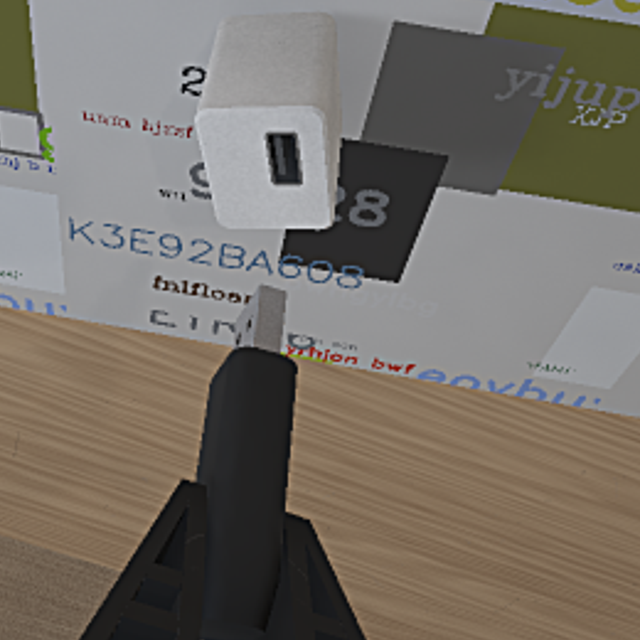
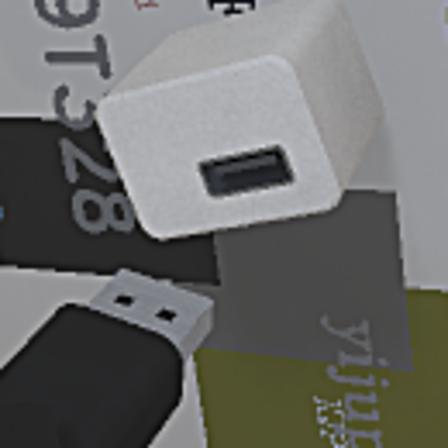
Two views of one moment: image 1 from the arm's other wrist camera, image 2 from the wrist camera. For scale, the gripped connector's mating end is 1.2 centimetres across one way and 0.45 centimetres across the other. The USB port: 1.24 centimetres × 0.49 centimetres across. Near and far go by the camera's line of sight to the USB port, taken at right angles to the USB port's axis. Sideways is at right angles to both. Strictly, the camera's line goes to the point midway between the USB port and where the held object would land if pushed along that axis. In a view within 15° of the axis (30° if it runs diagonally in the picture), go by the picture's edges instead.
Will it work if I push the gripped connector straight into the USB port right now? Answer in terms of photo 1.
Not yet. Swing the gripped connector's tail end 5 deg closer to the camera, pivoting on its tip. Turn it 26 deg counterclockwise, as seen from its tail end. Shift the gripped connector 1.4 mm farther from the camera. Then slide it straight in.
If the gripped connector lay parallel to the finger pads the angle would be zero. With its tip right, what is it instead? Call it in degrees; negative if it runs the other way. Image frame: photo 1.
-5
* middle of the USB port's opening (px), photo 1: (284, 159)
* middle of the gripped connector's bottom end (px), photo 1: (261, 305)
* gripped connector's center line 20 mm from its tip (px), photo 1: (247, 421)
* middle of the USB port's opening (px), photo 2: (245, 172)
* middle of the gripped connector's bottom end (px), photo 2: (165, 297)
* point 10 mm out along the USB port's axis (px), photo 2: (223, 203)
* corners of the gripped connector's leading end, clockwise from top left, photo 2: (121, 266), (214, 298), (211, 329), (119, 297)
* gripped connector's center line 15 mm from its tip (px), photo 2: (106, 368)
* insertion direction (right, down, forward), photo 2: [0.49, -0.36, 0.80]
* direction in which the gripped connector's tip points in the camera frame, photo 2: [0.55, -0.38, 0.74]
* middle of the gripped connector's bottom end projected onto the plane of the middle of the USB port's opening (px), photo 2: (254, 170)
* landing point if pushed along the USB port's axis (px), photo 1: (283, 153)
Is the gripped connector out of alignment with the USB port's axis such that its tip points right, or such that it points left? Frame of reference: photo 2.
right
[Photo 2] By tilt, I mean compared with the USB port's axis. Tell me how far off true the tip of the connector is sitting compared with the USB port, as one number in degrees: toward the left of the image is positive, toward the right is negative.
-3°
